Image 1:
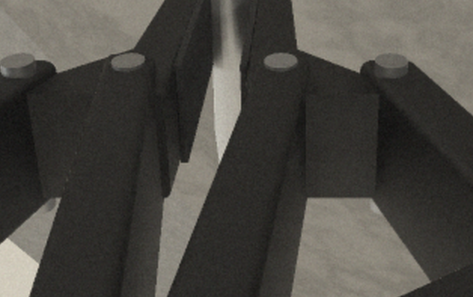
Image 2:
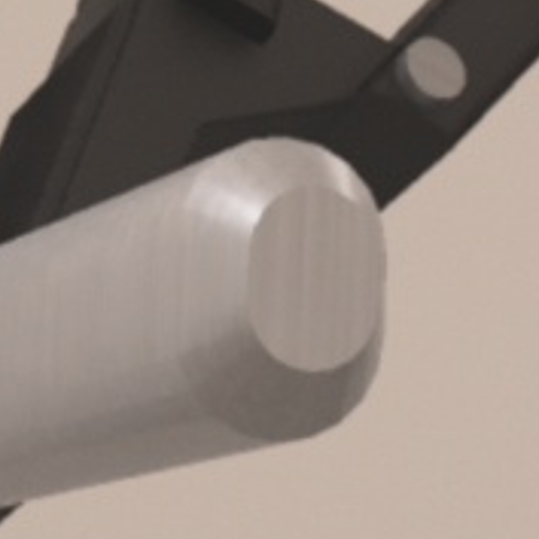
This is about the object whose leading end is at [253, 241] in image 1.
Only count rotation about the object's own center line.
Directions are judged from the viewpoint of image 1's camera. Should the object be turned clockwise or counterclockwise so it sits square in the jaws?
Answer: Counterclockwise
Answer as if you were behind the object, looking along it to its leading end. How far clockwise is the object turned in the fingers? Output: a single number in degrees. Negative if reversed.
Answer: +24
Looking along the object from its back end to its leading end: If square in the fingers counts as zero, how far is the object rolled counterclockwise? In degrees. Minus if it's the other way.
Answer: -24
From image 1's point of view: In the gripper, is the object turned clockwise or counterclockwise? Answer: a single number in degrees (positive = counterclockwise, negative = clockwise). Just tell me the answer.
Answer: -24
